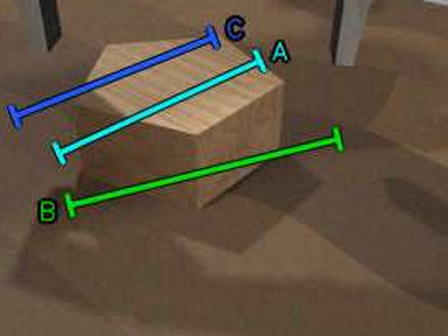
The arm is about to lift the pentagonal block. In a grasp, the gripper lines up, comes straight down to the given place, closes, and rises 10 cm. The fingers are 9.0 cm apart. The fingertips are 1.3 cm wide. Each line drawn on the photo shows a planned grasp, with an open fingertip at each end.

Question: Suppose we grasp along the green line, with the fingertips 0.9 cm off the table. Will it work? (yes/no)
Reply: no
